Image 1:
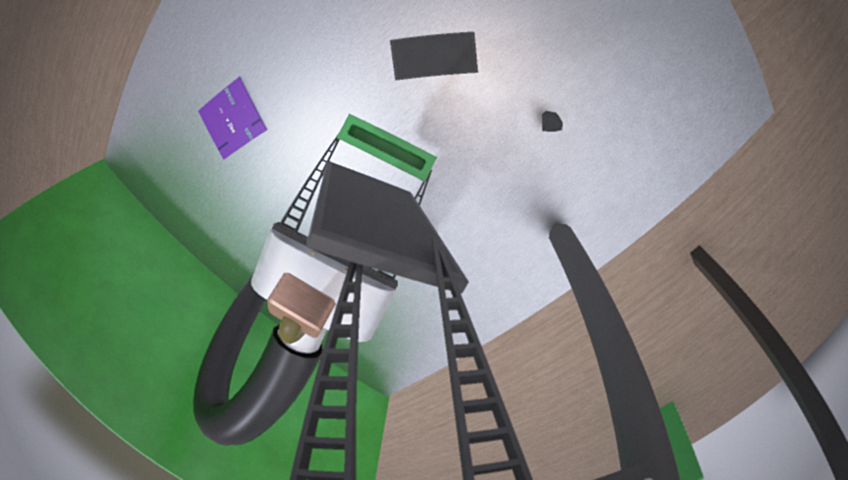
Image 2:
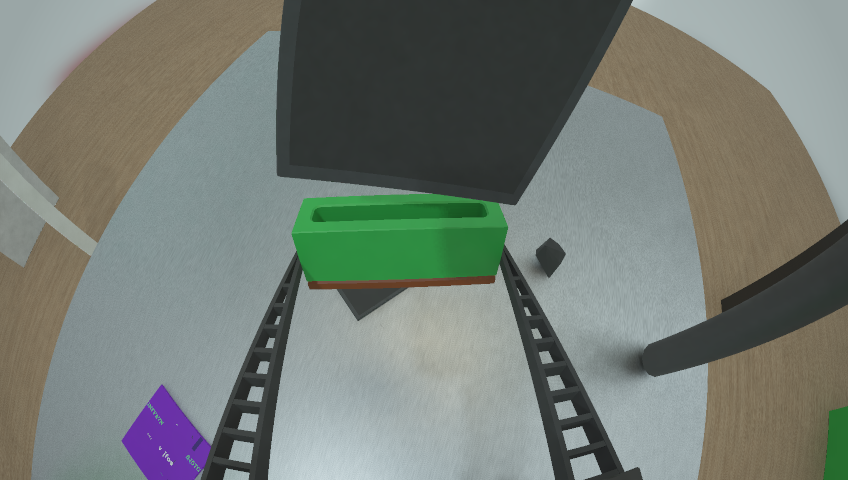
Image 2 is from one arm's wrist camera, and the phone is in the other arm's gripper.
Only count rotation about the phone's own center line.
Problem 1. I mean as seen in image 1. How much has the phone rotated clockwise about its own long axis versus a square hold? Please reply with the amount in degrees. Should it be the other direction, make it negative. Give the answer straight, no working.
25.7

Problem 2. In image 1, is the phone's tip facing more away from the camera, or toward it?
Away

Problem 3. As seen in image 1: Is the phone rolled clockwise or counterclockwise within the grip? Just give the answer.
Clockwise

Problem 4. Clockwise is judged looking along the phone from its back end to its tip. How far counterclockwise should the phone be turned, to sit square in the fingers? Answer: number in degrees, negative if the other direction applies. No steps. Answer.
25.7
